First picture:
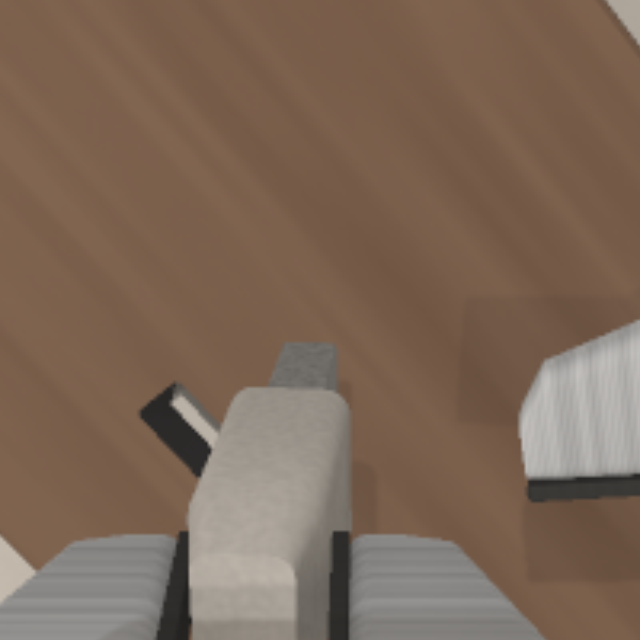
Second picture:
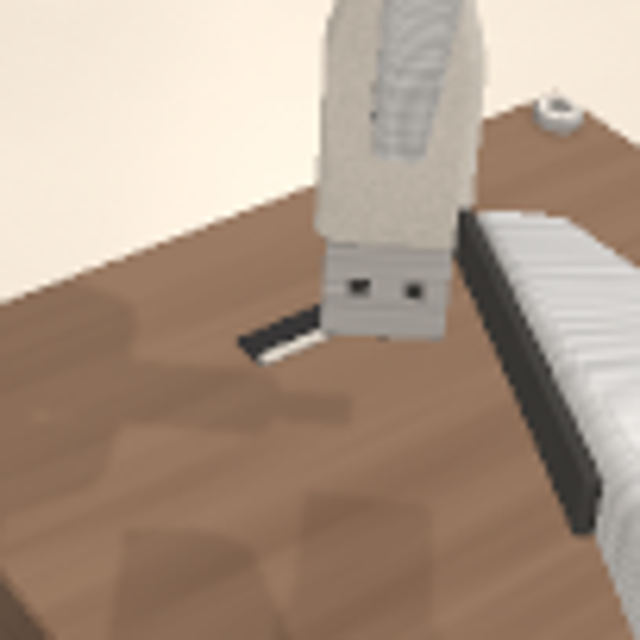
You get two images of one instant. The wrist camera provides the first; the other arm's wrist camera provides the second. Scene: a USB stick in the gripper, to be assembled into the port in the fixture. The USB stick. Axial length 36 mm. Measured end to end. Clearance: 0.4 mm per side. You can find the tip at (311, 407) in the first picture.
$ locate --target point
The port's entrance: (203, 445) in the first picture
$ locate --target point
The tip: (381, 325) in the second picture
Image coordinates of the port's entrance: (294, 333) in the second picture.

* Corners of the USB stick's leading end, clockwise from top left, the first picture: (283, 340), (337, 342), (338, 471), (287, 469)
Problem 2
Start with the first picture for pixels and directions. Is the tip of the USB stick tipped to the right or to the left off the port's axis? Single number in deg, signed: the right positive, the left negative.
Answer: 5.2
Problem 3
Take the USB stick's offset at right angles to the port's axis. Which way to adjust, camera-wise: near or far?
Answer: Far.
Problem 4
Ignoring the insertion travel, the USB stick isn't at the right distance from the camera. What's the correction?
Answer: Move it farther from the camera.
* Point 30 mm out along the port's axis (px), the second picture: (318, 97)
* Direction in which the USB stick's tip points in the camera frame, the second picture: [0.03, 0.86, 0.51]
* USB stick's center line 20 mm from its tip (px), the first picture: (278, 514)
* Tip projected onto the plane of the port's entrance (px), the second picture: (369, 406)
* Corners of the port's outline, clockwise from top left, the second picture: (231, 340), (326, 300), (355, 326), (260, 368)
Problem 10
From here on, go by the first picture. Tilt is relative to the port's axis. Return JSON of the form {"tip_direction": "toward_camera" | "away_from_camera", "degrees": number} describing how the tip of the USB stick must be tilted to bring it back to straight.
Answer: {"tip_direction": "away_from_camera", "degrees": 3.0}
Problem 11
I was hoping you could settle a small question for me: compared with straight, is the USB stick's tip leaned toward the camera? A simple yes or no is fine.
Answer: Yes
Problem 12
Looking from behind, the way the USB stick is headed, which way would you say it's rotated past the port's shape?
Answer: Clockwise.
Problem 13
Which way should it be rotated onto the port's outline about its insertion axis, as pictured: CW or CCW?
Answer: CCW
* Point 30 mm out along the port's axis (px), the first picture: (171, 596)
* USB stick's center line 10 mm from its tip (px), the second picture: (389, 239)
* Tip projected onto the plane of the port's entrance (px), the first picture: (315, 362)
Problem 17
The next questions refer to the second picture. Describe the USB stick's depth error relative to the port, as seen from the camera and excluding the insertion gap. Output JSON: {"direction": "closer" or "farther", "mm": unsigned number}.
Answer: {"direction": "closer", "mm": 10.0}
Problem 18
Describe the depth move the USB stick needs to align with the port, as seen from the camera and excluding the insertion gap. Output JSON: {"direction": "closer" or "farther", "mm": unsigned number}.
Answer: {"direction": "farther", "mm": 10.0}
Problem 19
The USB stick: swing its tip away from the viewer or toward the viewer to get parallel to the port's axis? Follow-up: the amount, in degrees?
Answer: 5.5° away
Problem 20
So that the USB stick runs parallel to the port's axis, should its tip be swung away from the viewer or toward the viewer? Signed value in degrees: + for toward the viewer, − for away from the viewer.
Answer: -5.5
